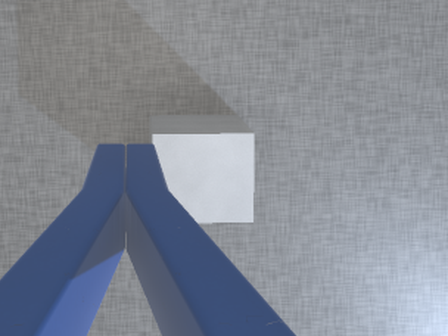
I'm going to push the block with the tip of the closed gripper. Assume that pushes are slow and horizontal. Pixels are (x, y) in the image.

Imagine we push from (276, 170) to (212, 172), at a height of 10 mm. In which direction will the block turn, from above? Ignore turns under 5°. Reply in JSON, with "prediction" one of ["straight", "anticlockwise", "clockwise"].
{"prediction": "clockwise"}

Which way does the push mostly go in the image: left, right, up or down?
left
